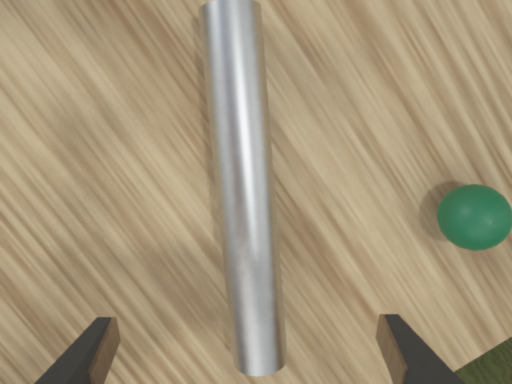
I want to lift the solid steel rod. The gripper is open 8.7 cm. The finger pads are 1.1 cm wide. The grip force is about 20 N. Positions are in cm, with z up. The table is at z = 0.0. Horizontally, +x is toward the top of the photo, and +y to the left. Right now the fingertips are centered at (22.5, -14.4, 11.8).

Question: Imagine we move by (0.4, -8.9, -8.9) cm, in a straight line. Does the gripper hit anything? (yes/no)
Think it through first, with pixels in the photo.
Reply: Path of the gripper's tip: (248, 326) to (407, 238)
Height above the table: 11.8 cm to 2.8 cm
After 11.6 cm, a finger hits the ball at (489, 237).
Answer: yes

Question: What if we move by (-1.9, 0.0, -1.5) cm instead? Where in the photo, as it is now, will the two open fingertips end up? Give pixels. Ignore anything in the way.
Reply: (134, 355) and (362, 353)

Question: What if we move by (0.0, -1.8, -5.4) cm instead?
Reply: (194, 270) and (378, 268)

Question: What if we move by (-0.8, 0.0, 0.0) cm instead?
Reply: (120, 349) and (375, 346)

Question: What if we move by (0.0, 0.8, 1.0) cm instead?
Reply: (81, 343) and (360, 340)

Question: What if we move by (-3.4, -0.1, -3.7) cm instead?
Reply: (152, 357) and (347, 355)

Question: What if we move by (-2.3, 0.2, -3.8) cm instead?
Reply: (145, 333) and (342, 331)
